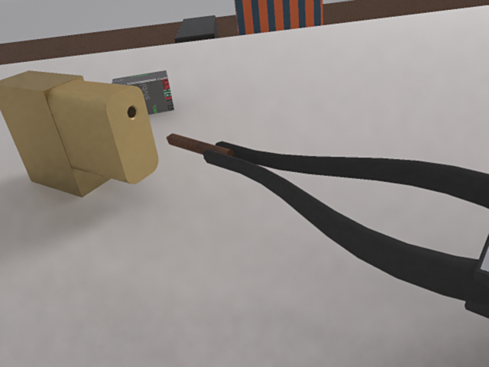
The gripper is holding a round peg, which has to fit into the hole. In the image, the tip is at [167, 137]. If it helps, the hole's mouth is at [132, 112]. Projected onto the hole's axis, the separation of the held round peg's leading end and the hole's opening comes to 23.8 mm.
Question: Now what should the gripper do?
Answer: Swing the round peg's tail end 4° toward the top of the picture and 4° away from the viewer, pivoting on its tip. Shift the round peg 8.6 mm toward the top of the picture and 1.4 mm away from the viewer. Then guide it straight in.
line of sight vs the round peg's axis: 45°
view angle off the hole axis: 44°
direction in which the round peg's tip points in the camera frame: [-0.80, -0.26, 0.54]
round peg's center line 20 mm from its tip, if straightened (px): [204, 144]
